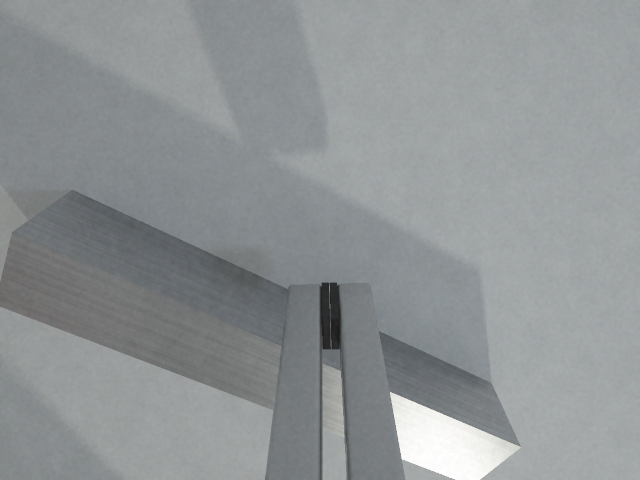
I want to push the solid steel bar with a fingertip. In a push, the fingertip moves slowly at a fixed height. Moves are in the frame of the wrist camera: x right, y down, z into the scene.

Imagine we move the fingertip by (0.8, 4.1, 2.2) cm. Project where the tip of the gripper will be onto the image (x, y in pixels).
(349, 401)

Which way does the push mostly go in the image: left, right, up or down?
down

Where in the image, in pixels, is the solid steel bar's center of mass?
(290, 351)

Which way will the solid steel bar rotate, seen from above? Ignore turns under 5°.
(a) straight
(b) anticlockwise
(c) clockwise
c

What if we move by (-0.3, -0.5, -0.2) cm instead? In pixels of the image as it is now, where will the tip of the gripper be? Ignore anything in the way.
(321, 282)

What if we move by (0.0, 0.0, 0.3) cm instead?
(329, 296)
